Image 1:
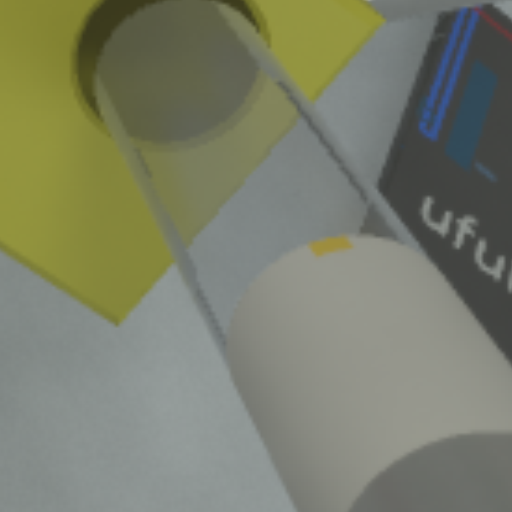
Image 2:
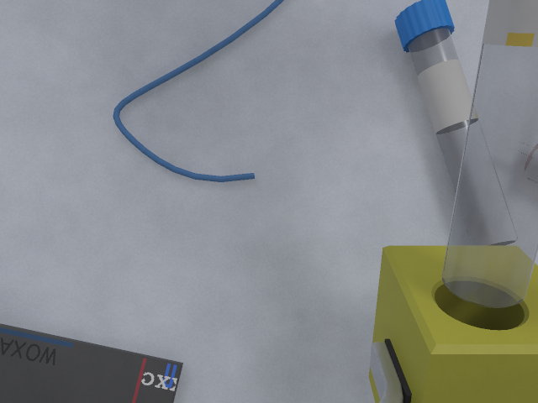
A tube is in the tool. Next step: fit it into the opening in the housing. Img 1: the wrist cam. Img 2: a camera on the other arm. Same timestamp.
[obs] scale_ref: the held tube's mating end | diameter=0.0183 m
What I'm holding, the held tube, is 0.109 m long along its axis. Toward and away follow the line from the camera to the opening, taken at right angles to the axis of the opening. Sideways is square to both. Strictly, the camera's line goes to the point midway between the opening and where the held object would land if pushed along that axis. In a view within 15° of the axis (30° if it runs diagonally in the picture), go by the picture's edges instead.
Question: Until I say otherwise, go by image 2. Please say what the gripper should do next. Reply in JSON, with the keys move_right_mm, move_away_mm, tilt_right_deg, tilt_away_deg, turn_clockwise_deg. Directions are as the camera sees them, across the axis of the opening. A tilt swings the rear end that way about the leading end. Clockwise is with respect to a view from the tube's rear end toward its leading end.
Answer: {"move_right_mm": 0.0, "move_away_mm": 0.0, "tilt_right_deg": 0, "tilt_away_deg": 0, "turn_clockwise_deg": 0}
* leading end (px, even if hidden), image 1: (179, 74)
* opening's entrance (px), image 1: (170, 60)
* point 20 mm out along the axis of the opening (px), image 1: (218, 138)
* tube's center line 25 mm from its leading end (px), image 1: (243, 178)
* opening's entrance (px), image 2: (478, 300)
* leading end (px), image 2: (481, 286)
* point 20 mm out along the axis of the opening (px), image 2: (495, 226)
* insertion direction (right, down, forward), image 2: [0.00, 0.92, 0.40]
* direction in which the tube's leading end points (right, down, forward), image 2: [0.00, 0.92, 0.40]
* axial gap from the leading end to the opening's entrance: 3.9 mm
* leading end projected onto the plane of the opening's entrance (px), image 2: (478, 300)
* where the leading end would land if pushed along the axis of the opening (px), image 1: (170, 60)
